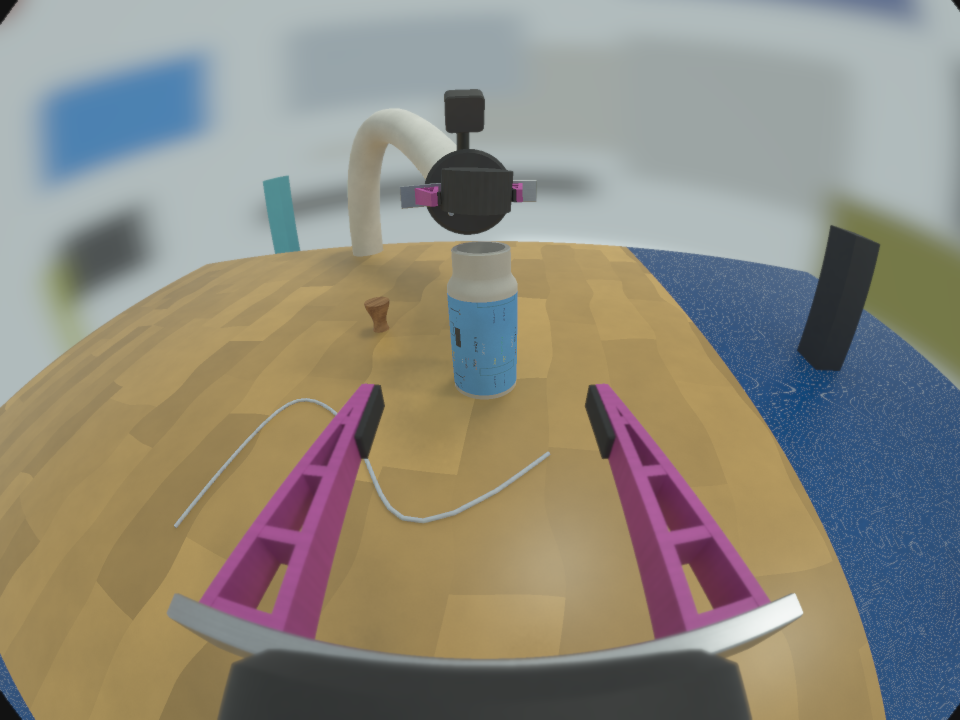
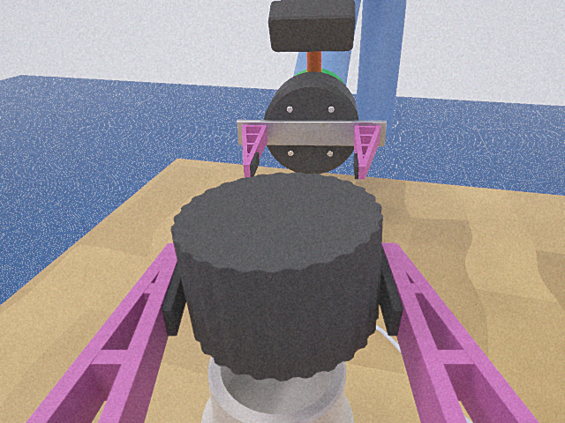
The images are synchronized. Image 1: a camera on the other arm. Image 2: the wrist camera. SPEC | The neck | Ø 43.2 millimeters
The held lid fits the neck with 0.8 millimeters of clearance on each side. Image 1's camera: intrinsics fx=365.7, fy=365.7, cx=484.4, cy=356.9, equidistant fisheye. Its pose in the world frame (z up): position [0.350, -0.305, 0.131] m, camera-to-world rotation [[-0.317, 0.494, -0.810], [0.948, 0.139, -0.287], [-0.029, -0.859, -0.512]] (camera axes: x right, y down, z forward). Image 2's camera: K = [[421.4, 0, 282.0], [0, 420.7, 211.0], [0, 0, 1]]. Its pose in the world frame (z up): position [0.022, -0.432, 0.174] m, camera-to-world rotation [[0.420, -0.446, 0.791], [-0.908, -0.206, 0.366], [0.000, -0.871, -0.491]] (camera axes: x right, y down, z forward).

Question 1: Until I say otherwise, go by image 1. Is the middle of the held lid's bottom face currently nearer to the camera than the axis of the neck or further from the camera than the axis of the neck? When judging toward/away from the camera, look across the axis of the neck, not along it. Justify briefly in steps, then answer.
Image 1: leading end at (475, 209), neck at (480, 247)
Image 2: leading end at (284, 306), neck at (277, 363)
Let g be the gap along the axis, d the offset away from image 1's camera, and s the offset to the right in image 1
s ≈ -2.7 mm
In image 1 it looks 27.9 mm out along the axis: 0.97 g + 0.23 d = 27.9
In image 2 it looks 14.4 mm out along the axis: 0.65 g - 0.75 d + 0.08 s = 14.4
Solving: g = 27.7 mm, d = 4.5 mm
Answer: further
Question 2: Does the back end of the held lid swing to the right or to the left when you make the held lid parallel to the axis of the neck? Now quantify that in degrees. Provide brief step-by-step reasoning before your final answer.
Leading end at (475, 209)
20 mm back along its center line: (476, 181)
If it were straight, that would be at (474, 181)
The difference has a component of 2.1 px to the right
At about 1.43 px/mm, that's 2.1 / 1.43 = 1.5 mm
Its back end leans asin(1.5 / 20) = 4° that way, so its leading end points to the left
Answer: 4 deg left
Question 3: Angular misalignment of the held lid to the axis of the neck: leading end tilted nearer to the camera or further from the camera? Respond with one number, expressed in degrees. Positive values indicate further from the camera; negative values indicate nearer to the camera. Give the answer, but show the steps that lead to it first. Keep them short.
If it were straight, the held lid would be seen about 82° from end-on
It's seen about 81° from end-on
Its back end leans 82 - 81 = 1° nearer to the camera, so its leading end points further from the camera
Answer: 1
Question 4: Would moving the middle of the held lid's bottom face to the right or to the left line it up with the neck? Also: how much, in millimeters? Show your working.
Leading end at (475, 209), neck at (480, 247)
Gap along the axis ≈ 27.6 mm
Pushed straight on, it lands at (477, 245)
Its miss has a component of 3.7 px to the left
Scale that way ≈ 1.37 px/mm
Offset = 3.7 / 1.37 = 2.7 mm
Answer: 2.7 mm right
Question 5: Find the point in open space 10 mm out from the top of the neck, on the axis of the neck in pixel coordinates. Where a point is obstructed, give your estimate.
(480, 233)
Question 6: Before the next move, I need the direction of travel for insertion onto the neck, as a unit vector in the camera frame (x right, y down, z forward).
[0.03, 0.86, 0.51]
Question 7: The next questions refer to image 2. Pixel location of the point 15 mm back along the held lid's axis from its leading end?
(280, 260)
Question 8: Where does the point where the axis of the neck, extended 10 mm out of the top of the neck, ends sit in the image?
(277, 340)
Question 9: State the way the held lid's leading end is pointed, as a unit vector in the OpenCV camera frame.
[0.07, 0.89, 0.46]
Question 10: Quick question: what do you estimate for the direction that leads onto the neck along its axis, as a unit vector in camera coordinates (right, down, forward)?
[0.00, 0.87, 0.49]
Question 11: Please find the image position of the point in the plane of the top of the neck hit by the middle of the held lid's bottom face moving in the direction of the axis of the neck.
(284, 375)
